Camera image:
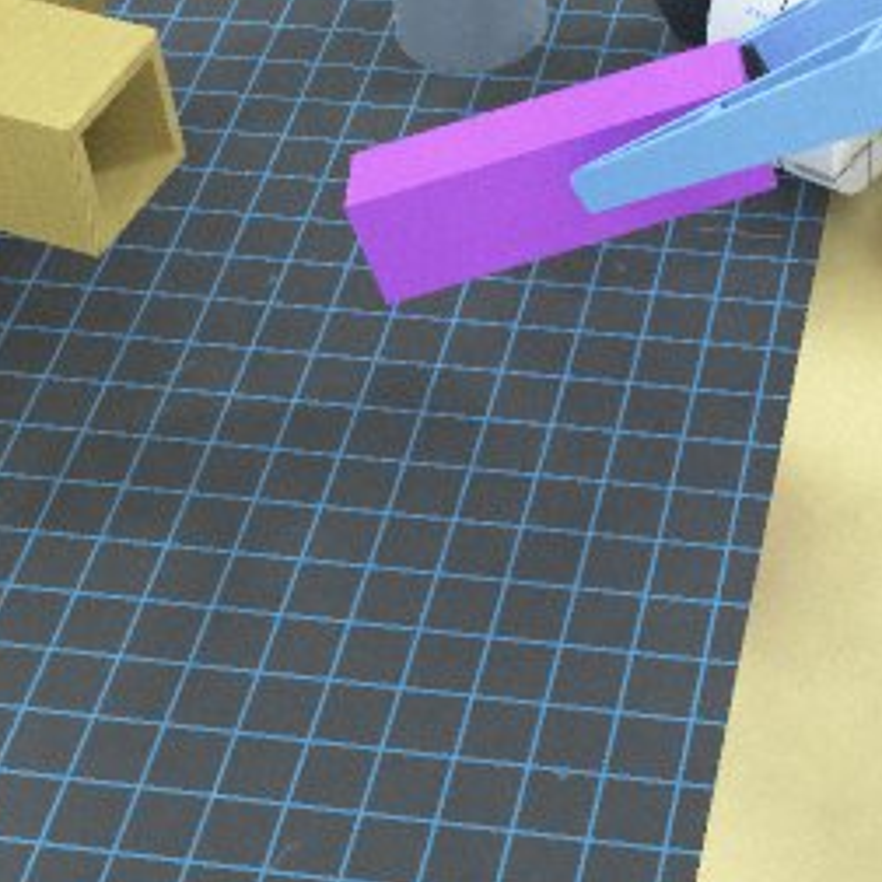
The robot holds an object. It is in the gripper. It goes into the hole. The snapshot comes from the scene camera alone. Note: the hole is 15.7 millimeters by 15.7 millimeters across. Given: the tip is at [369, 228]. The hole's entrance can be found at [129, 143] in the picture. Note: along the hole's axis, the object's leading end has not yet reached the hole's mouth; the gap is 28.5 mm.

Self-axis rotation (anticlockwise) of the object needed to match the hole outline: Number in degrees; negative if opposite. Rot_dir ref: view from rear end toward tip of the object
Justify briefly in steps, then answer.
Across its tip, its midline runs from [348, 180] to [390, 276]
Matched to the hole, that would run from [348, 186] to [390, 270]
So it's rolled about 11° clockwise
Answer: 11

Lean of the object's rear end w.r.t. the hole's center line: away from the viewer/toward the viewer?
away

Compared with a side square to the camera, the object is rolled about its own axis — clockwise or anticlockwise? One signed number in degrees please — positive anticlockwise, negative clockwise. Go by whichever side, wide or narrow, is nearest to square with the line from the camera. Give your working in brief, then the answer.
Across its tip, its midline runs from [348, 180] to [390, 276]
Square to the camera, that would run from [352, 173] to [386, 284]
So it's rolled about 26° anticlockwise
Answer: 26

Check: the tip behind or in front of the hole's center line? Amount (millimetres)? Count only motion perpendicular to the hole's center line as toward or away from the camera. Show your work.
Tip at [369, 228], hole at [129, 143]
Gap along the axis ≈ 28.5 mm
Pushed straight in, it lands at [171, 177]
Its miss has a component of 48.7 px away from the viewer
Scale that way ≈ 4.18 px/mm
Offset = 48.7 / 4.18 = 11.7 mm
Answer: 11.7 mm behind

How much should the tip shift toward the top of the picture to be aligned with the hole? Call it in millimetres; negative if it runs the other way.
2.9

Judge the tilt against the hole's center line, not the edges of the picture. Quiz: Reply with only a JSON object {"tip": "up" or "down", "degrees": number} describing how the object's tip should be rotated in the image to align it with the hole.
{"tip": "up", "degrees": 31}

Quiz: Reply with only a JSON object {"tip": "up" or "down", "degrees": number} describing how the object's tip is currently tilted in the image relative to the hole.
{"tip": "down", "degrees": 31}

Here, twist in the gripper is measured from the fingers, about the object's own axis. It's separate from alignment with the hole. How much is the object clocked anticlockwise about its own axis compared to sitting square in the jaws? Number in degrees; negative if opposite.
5
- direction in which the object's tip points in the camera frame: [-0.95, 0.29, 0.08]
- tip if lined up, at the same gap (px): [334, 195]
